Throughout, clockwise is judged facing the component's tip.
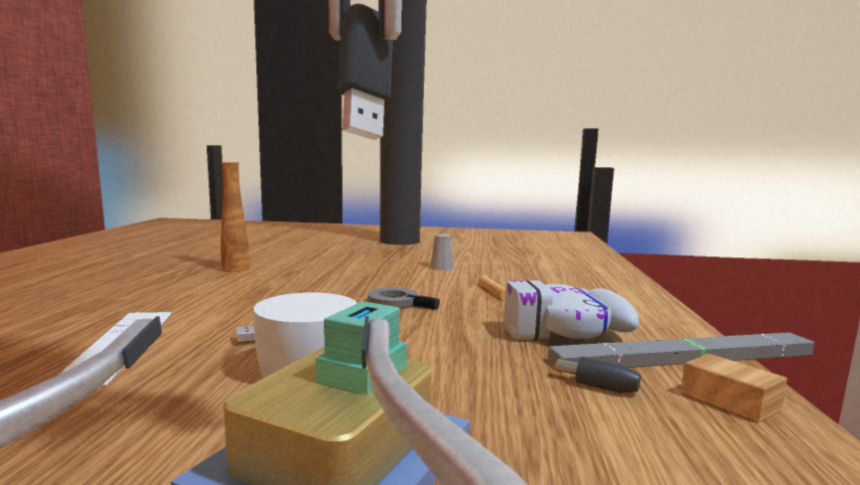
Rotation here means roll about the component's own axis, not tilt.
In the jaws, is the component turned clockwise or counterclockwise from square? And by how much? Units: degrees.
Counterclockwise, 29 degrees
